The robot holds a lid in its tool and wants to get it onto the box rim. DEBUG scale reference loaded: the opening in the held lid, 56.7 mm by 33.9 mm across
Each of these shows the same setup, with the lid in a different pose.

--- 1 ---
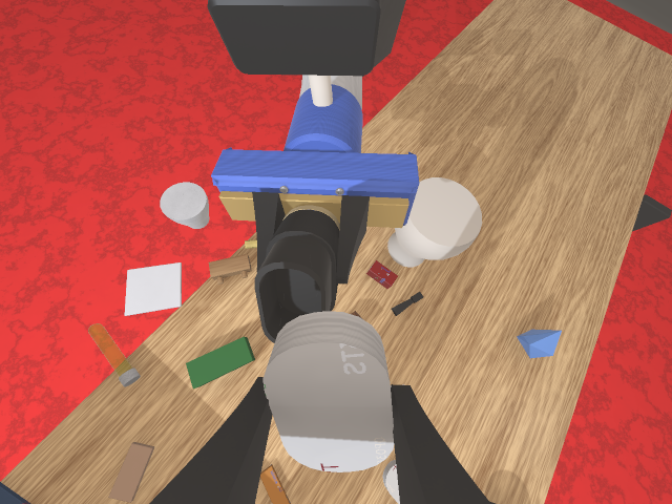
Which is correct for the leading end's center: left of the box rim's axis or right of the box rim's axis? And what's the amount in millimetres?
Right, 23.0 mm
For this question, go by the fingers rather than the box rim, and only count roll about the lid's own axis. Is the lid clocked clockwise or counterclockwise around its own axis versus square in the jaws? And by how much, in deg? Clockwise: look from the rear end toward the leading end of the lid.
Counterclockwise, 10 degrees
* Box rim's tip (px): (291, 311)
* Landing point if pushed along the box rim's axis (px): (340, 314)
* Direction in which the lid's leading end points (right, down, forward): [0.04, -0.41, 0.91]

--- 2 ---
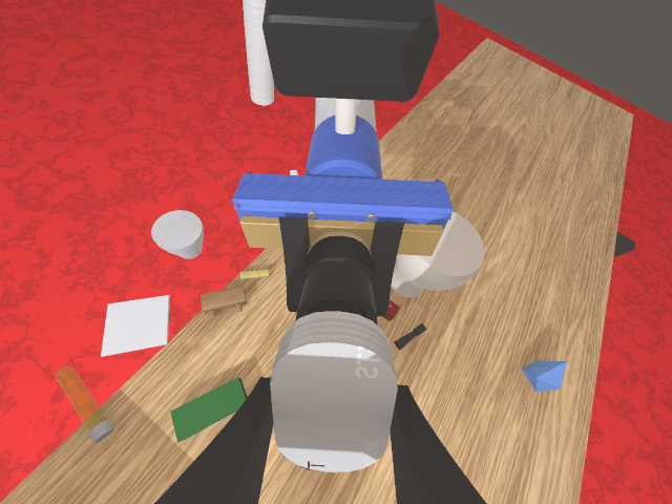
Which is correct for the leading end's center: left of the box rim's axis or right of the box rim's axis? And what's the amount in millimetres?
0.0 mm
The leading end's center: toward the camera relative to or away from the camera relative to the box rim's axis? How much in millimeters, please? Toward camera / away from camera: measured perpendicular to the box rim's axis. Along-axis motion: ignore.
0.0 mm
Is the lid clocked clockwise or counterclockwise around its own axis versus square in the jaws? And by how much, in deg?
0 degrees
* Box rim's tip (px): (335, 349)
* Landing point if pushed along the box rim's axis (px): (335, 349)
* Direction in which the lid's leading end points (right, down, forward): [0.04, -0.41, 0.91]

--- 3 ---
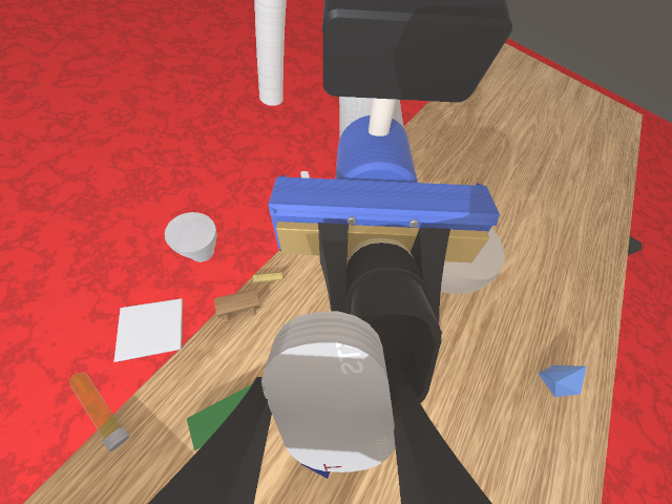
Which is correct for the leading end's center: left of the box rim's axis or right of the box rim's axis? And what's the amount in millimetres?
Left, 22.2 mm
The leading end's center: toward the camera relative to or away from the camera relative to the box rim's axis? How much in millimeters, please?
Toward, 3.1 mm
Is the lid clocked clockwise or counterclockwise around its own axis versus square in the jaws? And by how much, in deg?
Counterclockwise, 12 degrees
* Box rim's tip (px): (392, 365)
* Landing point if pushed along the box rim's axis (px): (334, 362)
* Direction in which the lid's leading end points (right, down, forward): [0.04, -0.41, 0.91]

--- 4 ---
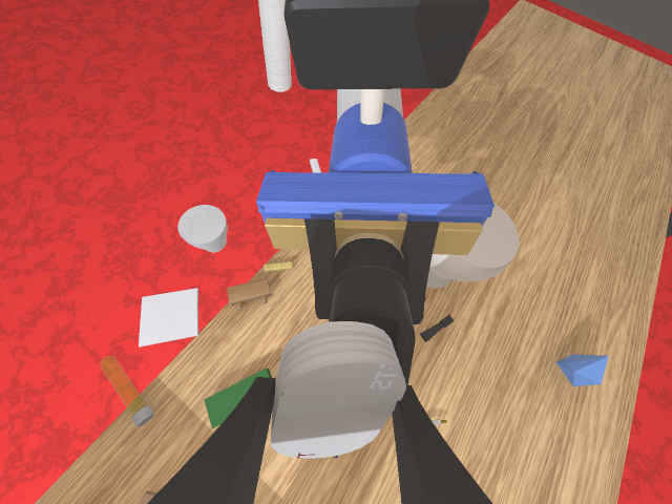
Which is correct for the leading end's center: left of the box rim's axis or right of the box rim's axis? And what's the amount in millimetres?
Left, 14.4 mm
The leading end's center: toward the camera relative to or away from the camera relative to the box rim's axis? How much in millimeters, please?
Toward, 1.9 mm
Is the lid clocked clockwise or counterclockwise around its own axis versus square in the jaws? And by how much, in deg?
Clockwise, 11 degrees
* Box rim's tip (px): (368, 363)
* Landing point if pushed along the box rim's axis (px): (332, 356)
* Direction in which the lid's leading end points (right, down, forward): [-0.13, -0.56, 0.82]

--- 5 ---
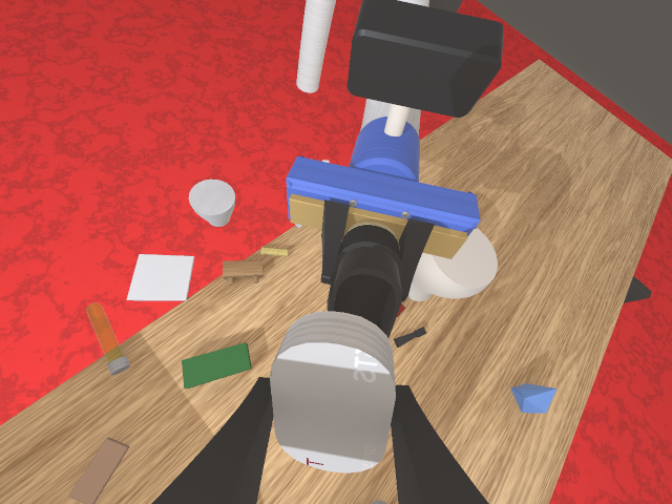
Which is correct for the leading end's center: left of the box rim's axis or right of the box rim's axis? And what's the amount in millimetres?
Left, 7.0 mm
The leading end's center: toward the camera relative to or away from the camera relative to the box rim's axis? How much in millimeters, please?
Toward, 0.7 mm
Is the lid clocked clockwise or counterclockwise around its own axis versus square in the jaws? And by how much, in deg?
0 degrees
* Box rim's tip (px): (360, 317)
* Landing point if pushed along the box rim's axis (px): (346, 314)
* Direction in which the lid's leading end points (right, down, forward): [0.14, -0.41, 0.90]
